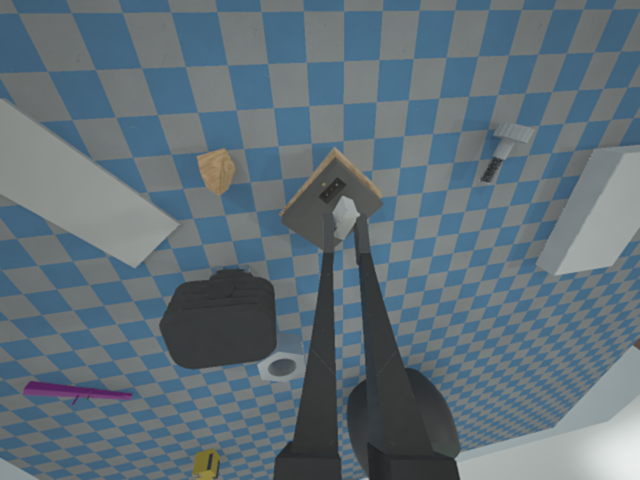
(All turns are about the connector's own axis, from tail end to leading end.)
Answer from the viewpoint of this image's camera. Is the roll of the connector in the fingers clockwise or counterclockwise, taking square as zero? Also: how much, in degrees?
Clockwise, 24°
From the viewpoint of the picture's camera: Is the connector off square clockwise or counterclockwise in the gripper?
Clockwise
